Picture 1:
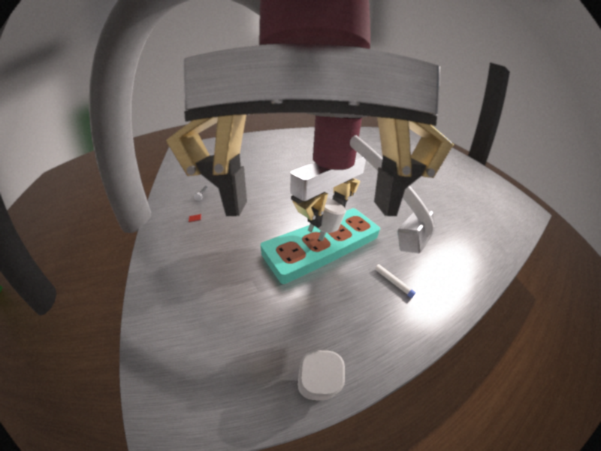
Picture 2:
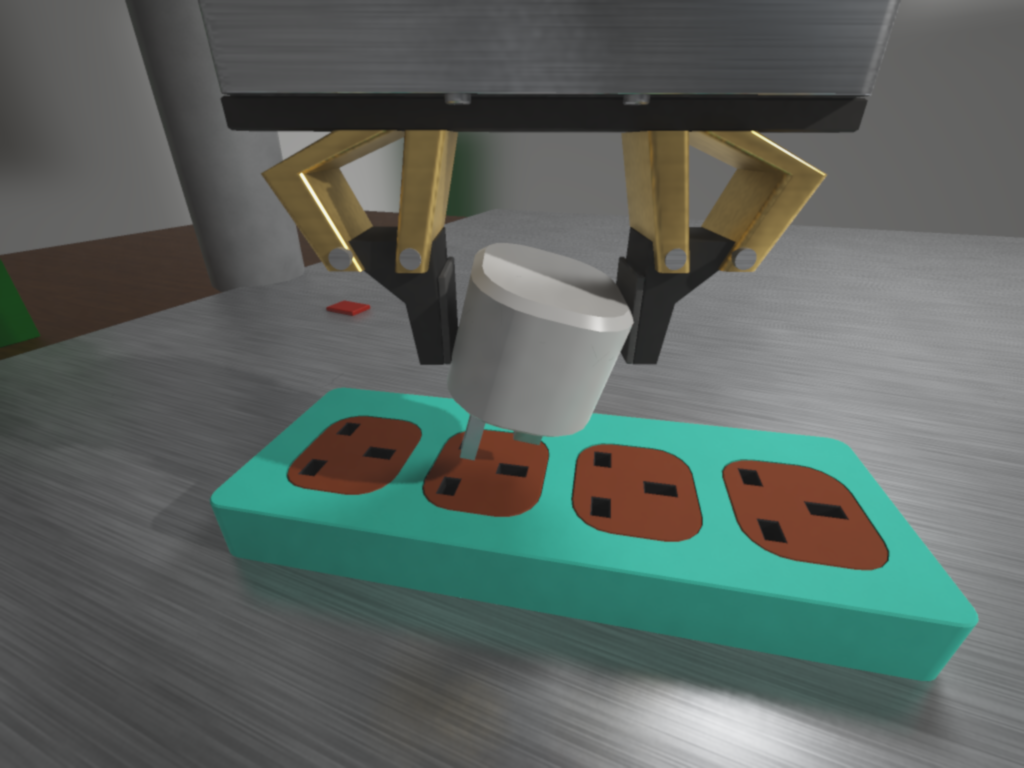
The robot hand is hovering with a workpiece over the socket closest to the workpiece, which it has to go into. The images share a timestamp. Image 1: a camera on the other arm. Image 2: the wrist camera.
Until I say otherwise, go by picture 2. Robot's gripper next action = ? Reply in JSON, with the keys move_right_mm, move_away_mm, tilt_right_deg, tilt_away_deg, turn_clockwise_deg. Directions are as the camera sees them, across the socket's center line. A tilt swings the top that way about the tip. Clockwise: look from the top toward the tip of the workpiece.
{"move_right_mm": -4.1, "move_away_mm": 0.6, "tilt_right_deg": -15, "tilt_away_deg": 5, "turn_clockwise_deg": 12}
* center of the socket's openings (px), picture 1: (316, 241)
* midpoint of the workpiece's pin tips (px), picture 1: (319, 233)
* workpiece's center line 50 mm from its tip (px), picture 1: (330, 204)
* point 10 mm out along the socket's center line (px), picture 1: (316, 236)
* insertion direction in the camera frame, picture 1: [-0.04, 0.78, 0.63]
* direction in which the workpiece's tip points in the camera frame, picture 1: [-0.28, 0.82, 0.50]
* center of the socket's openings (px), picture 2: (488, 467)
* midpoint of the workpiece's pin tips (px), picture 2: (501, 434)
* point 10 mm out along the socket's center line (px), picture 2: (488, 440)
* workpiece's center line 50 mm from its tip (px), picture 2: (553, 279)
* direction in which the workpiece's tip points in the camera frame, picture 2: [-0.26, 0.81, 0.52]
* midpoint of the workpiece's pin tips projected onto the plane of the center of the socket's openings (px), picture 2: (502, 467)
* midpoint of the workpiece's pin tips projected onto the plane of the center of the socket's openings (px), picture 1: (318, 240)
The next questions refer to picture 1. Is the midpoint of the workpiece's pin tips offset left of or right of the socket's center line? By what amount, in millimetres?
right, 2.9 mm
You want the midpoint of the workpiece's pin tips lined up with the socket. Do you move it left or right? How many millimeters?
left, 2.9 mm
